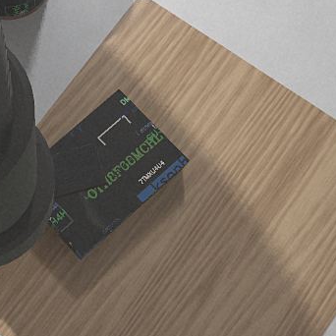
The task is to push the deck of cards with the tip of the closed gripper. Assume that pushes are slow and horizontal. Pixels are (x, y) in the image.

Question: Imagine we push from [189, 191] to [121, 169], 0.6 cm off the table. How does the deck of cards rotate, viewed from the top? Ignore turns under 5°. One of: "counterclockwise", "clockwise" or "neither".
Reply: counterclockwise
